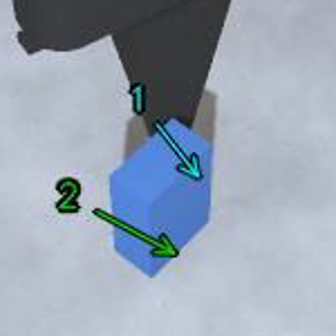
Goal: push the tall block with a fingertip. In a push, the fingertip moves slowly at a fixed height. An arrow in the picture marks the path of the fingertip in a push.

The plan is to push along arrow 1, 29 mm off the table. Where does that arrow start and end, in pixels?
From (156, 124) to (197, 176)

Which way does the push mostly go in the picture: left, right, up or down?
down

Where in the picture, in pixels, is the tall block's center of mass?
(162, 199)

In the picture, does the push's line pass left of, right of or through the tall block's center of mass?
Right of it

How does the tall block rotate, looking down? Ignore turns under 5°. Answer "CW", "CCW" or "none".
CW
